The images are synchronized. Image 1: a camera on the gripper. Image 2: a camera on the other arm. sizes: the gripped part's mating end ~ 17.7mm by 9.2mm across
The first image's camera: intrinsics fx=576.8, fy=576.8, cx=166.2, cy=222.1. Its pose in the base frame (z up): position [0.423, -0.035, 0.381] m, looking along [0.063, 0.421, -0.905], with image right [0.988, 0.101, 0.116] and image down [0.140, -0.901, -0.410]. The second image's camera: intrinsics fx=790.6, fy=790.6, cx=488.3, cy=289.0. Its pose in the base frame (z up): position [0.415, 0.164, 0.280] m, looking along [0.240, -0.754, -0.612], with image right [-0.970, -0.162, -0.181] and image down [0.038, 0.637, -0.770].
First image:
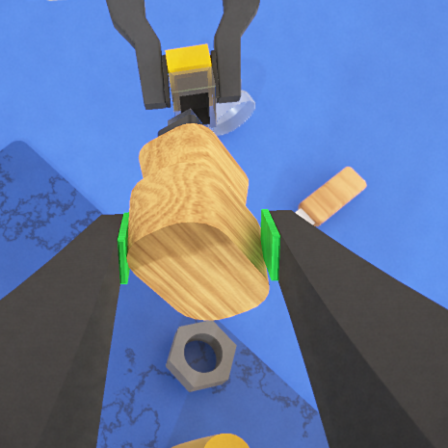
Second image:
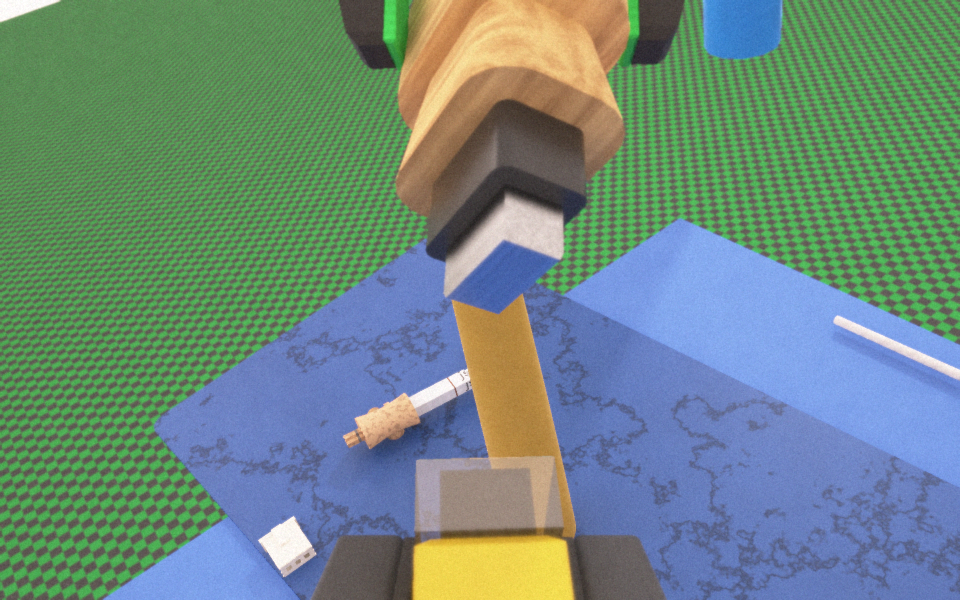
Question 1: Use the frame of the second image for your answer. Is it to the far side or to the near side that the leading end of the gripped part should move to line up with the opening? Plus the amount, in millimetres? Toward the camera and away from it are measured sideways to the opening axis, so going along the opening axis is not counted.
19 mm to the far side
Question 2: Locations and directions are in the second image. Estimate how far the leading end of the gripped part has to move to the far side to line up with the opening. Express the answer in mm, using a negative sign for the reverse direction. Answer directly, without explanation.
19
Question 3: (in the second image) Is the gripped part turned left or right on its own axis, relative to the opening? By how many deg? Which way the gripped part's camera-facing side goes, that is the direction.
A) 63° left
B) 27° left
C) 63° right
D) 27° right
D
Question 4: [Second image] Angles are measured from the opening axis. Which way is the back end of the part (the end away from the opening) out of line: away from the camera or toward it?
Toward it
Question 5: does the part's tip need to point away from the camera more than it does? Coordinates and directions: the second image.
no
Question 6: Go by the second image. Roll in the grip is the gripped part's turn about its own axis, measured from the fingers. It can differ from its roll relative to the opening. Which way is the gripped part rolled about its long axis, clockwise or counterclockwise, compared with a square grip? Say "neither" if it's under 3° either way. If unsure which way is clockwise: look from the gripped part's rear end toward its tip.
Counterclockwise
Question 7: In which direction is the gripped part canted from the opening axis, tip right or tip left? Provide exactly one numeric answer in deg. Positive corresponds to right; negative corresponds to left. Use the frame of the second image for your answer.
-6
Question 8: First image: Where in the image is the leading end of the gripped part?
(192, 130)
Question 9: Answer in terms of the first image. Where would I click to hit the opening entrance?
(195, 110)
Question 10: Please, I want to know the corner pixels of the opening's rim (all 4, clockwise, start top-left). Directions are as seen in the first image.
(179, 96), (208, 92), (210, 124), (183, 128)
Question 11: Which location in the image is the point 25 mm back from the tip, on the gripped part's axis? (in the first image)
(195, 179)
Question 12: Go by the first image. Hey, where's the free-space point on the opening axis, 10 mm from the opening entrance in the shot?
(198, 130)
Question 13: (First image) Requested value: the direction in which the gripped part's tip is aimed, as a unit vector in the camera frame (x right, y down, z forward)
[0.00, -0.74, 0.68]
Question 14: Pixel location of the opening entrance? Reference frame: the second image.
(483, 511)
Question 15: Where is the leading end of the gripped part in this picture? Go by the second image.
(500, 279)
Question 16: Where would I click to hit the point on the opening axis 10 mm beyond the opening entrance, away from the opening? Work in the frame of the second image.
(479, 449)
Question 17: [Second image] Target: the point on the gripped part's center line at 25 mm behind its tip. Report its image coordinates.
(505, 146)
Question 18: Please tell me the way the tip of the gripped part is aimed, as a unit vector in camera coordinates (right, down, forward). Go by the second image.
[-0.03, 0.84, -0.54]
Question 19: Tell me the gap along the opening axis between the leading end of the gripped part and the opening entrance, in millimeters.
24
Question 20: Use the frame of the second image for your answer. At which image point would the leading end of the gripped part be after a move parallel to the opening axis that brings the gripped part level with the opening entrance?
(513, 419)
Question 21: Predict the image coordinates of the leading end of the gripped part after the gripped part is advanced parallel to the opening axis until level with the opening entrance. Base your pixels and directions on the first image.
(183, 77)
